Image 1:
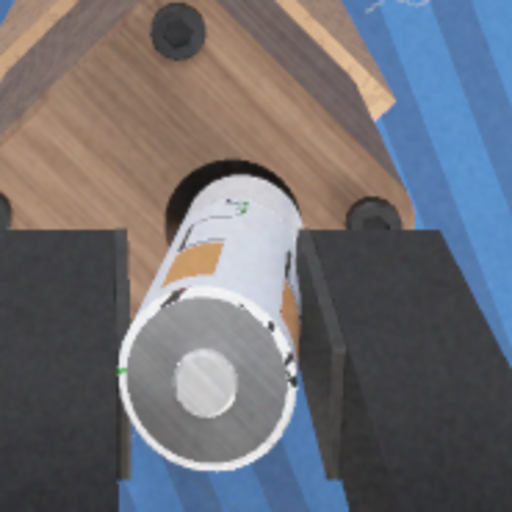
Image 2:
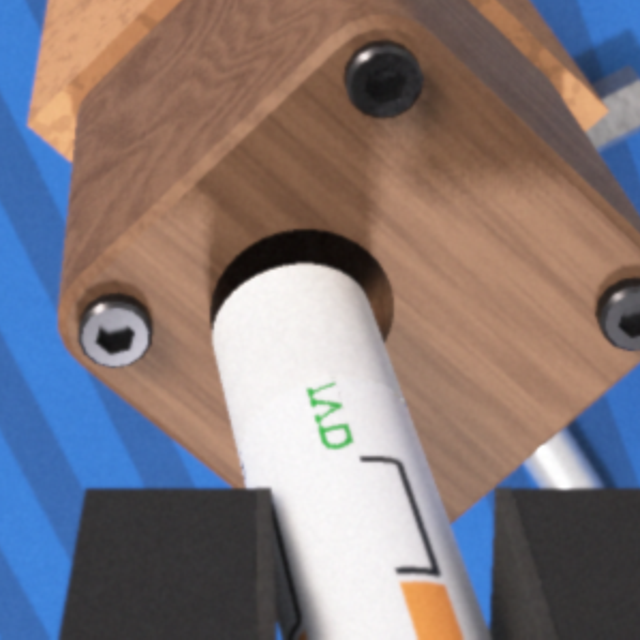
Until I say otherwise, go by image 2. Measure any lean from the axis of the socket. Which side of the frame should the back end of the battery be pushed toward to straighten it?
Left
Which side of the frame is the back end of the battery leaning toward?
Right
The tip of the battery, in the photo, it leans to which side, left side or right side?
left
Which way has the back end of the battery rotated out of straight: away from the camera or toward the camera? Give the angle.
Away from the camera, 12°
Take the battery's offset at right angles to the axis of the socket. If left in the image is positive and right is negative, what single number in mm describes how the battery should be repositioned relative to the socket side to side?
-1.2 mm
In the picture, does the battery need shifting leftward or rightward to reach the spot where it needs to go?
It needs shifting rightward.
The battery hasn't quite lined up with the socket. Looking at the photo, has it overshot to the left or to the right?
It has overshot to the left.
